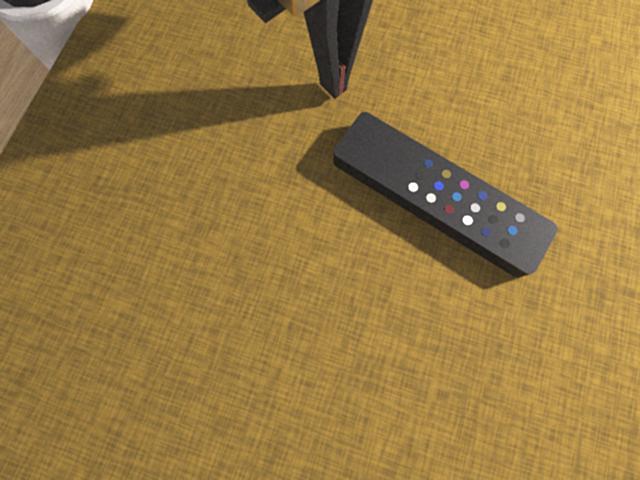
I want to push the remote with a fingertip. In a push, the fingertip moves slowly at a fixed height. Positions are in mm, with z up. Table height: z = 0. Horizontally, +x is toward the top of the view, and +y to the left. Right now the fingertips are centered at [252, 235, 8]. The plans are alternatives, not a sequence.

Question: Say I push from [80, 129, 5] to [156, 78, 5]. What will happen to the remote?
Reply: It slides, and turns counterclockwise by about 40° (seen from above).

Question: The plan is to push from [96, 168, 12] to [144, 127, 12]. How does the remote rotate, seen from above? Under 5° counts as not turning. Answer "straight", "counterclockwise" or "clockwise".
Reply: counterclockwise

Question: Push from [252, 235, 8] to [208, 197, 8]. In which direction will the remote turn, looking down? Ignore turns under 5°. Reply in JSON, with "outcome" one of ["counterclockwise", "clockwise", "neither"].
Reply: {"outcome": "neither"}

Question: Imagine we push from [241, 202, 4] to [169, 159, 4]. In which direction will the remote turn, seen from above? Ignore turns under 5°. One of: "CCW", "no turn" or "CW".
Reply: CCW

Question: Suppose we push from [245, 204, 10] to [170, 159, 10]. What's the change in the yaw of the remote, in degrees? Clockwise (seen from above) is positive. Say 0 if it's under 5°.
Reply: -15

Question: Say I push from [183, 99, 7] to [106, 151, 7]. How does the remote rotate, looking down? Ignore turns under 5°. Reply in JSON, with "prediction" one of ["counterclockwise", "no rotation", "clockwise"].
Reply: {"prediction": "clockwise"}

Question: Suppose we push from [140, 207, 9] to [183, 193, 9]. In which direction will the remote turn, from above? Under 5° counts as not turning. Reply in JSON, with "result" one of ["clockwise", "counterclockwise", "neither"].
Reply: {"result": "clockwise"}

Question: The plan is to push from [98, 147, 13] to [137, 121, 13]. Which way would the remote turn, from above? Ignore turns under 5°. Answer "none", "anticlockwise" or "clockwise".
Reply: anticlockwise

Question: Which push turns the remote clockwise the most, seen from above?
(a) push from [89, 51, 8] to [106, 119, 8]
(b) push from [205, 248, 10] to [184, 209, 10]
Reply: (a)

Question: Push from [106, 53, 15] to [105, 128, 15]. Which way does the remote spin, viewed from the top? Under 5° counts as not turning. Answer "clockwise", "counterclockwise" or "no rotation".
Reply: clockwise

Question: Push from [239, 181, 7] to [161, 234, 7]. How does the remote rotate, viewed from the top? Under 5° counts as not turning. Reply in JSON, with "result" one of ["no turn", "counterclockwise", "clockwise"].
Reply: {"result": "counterclockwise"}

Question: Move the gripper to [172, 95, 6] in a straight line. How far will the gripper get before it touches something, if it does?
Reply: All the way
